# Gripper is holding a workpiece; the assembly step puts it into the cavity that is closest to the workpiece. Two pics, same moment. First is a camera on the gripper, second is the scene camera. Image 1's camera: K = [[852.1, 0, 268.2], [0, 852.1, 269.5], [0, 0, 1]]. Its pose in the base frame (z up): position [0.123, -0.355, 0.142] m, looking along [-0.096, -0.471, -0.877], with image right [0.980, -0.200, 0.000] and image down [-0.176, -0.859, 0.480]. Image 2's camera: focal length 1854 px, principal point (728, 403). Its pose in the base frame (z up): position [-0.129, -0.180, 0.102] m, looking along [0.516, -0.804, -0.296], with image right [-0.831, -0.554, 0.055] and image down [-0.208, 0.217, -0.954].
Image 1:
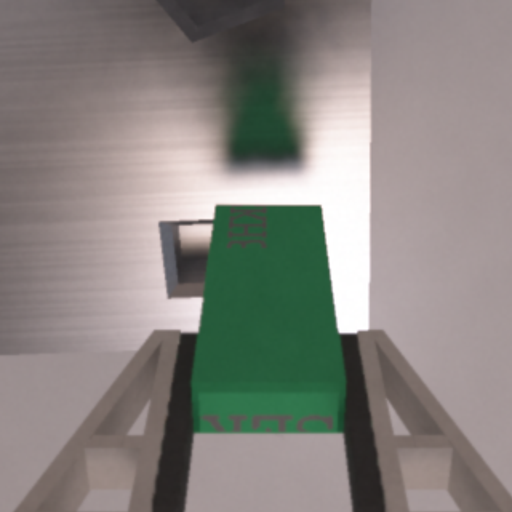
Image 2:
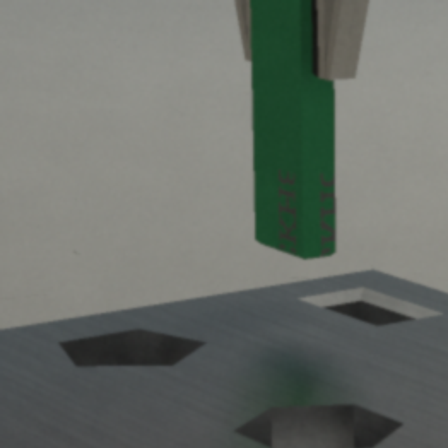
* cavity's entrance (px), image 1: (233, 258)
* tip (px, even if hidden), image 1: (268, 221)
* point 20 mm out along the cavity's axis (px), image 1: (229, 321)
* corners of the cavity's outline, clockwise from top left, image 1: (170, 230), (293, 225), (295, 284), (177, 289)
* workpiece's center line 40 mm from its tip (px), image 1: (268, 379)
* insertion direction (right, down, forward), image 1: [0.00, -0.48, 0.88]
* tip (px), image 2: (295, 250)
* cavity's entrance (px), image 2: (370, 306)
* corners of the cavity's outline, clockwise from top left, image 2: (311, 299), (361, 290), (429, 313), (379, 322)
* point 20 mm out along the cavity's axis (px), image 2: (369, 197)
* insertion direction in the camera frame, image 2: [-0.05, 0.95, 0.30]
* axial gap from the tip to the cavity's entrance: 10.7 mm
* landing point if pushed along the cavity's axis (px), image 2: (296, 308)
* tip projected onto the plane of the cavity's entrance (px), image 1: (268, 193)
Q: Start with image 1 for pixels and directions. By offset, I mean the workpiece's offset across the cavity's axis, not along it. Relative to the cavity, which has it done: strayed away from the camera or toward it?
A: toward
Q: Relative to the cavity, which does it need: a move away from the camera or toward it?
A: away
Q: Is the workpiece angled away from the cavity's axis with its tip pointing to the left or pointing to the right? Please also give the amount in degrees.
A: 0.0°
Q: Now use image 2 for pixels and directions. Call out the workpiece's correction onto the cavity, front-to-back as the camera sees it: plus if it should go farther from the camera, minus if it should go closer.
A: +1.6 mm
